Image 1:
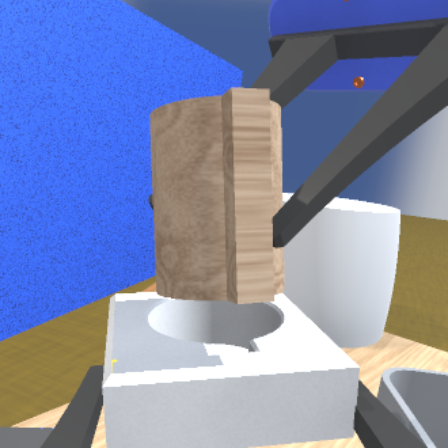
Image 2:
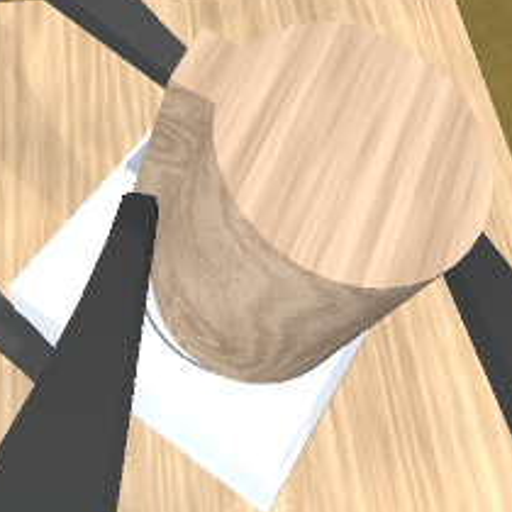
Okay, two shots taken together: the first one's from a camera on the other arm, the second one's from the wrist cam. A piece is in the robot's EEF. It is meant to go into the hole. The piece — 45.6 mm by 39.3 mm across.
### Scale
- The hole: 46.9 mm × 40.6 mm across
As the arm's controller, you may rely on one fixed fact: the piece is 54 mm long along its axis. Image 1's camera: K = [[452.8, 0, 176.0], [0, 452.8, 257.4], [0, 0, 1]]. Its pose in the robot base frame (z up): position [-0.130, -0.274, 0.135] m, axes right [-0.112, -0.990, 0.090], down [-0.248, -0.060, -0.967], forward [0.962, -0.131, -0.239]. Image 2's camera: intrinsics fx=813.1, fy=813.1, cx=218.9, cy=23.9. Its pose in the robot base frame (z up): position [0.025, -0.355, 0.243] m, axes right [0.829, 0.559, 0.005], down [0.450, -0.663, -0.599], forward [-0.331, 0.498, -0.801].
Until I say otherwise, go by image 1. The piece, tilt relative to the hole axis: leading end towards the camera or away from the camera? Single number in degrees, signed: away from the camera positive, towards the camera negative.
-11
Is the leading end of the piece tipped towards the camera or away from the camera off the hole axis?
towards
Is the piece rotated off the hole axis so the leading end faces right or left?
right
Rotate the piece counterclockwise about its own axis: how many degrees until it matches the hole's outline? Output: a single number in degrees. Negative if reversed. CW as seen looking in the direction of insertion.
-9
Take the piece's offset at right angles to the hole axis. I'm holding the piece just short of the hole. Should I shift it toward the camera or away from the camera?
I should shift it toward the camera.
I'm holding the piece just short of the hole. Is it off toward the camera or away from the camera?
It's off away from the camera.
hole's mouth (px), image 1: [213, 313]
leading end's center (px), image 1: [219, 290]
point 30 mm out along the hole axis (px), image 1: [213, 216]
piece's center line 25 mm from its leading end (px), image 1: [217, 209]
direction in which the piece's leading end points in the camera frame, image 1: [0.04, 1.00, 0.06]
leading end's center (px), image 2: [254, 271]
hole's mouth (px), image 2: [244, 267]
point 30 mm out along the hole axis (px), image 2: [260, 187]
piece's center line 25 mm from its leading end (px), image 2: [293, 221]
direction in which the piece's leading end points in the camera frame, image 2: [-0.22, 0.57, 0.79]
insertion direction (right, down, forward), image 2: [-0.07, 0.67, 0.74]
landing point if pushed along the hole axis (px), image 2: [251, 286]
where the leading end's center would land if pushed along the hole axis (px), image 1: [219, 309]
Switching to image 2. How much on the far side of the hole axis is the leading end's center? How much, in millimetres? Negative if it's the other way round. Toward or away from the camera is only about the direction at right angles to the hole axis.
-3
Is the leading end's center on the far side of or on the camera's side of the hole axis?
camera's side
